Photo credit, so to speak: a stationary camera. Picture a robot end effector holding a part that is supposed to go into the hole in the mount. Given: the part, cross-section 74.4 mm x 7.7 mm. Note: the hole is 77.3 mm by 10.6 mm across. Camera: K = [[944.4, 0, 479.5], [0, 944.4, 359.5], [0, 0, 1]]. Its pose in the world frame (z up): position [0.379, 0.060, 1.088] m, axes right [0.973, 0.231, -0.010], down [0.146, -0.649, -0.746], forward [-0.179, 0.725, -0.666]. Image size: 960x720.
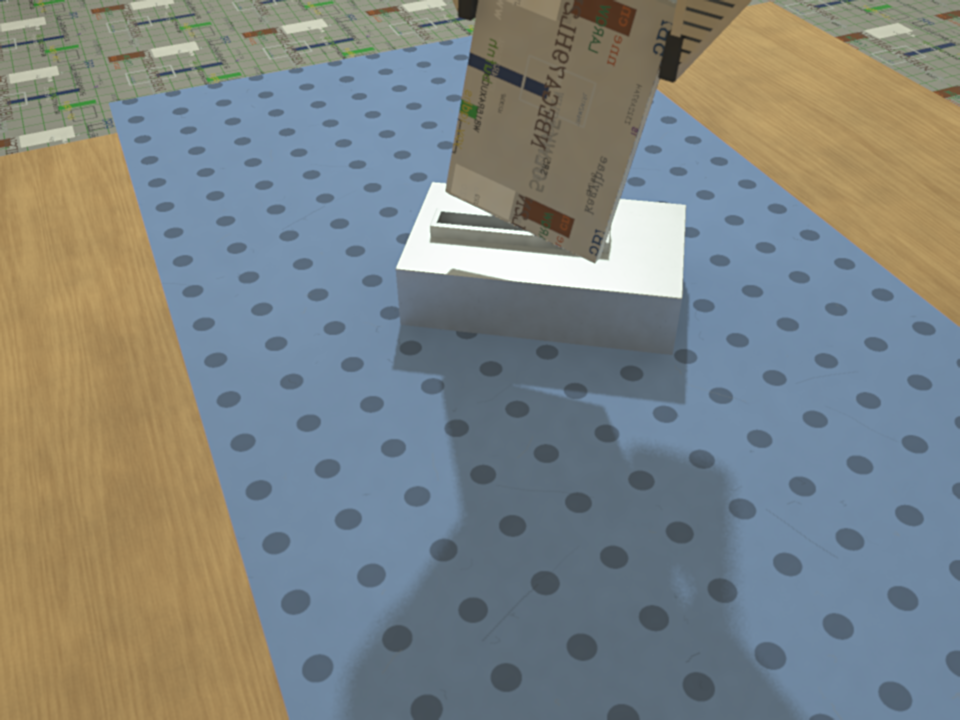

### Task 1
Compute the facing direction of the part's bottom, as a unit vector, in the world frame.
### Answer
[-0.19, -0.01, -0.98]
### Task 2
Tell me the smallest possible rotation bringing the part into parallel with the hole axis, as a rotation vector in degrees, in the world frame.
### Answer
[1, -11, 0]
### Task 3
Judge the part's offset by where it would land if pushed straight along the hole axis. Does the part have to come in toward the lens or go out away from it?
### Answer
out
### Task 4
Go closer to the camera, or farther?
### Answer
Farther.
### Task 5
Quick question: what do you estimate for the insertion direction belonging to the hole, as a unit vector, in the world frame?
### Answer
[0.00, 0.00, -1.00]
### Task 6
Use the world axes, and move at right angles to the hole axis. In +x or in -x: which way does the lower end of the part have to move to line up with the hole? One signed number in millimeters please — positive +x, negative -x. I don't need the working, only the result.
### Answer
-4.1
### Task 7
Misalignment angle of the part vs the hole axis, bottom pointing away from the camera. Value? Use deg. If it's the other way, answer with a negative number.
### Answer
1
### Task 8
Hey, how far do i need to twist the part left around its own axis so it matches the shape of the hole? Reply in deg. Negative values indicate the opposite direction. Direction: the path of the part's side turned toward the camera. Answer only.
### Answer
-19
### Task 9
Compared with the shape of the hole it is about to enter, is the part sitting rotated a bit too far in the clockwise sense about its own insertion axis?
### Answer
Yes
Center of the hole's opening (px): (520, 224)
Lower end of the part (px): (521, 224)
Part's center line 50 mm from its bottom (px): (547, 123)
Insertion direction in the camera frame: [0.01, 0.75, 0.67]
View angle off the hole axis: 56°
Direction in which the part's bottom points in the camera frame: [-0.17, 0.71, 0.68]
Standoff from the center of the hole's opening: 13.3 mm
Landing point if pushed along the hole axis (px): (520, 250)
